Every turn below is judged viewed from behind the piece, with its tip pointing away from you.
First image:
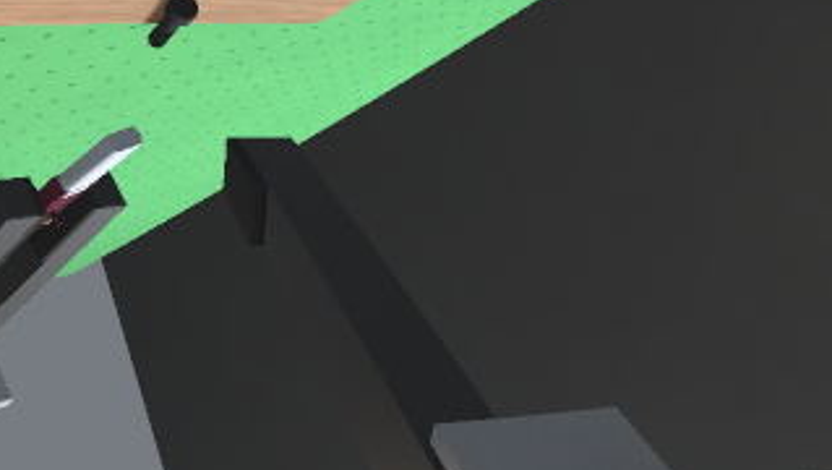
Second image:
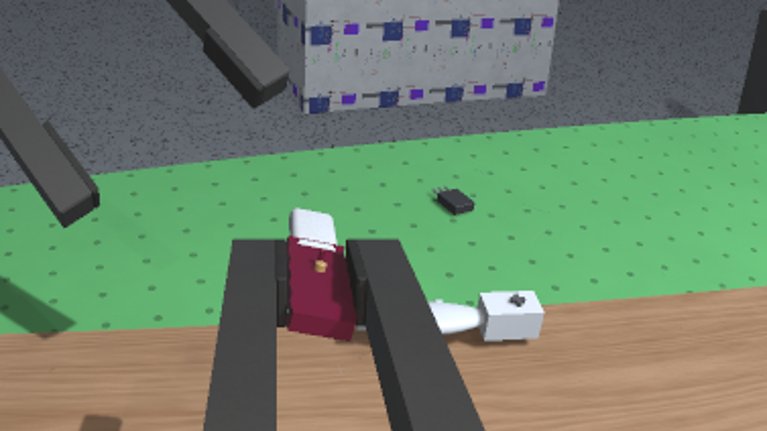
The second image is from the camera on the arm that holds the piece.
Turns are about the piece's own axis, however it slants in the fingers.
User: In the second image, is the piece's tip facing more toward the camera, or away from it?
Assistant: away
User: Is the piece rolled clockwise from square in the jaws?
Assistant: yes
